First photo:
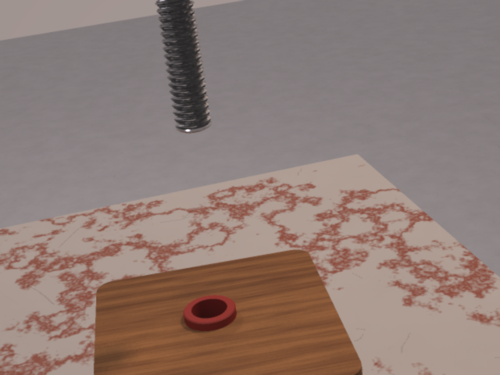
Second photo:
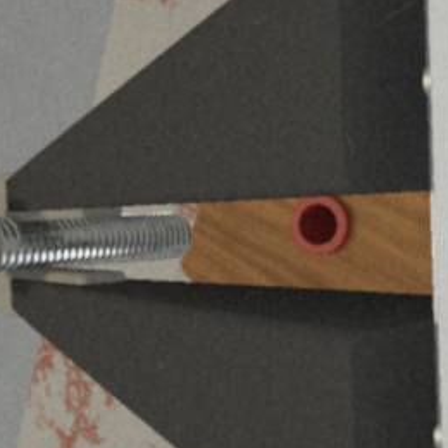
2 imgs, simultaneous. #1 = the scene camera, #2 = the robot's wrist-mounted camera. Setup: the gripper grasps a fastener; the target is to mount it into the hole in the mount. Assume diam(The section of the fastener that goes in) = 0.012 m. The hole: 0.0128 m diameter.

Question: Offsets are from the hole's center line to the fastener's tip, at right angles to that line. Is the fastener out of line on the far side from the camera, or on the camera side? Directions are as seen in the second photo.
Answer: On the far side from the camera, 4.5 mm.

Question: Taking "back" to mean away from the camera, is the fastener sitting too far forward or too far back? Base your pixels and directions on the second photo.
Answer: too far back

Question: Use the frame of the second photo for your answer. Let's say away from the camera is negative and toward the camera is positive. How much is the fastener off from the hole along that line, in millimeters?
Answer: -4.5 mm
